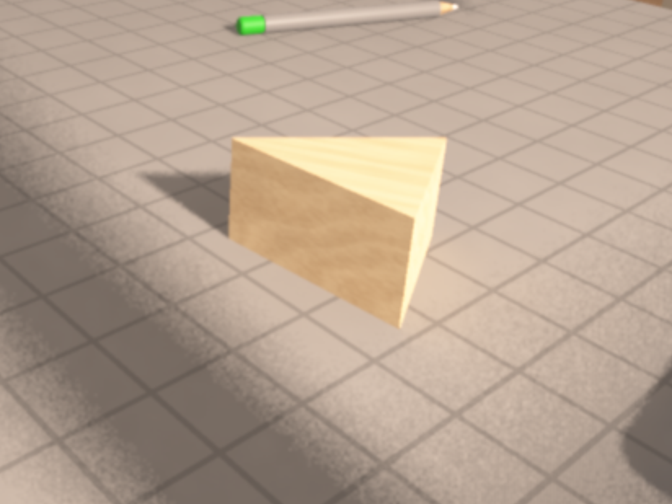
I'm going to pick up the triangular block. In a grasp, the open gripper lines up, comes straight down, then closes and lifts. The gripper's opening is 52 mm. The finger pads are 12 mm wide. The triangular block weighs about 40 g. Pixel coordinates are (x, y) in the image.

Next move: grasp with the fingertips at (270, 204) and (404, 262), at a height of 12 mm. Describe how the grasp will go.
A finger hits the triangular block on the way in.
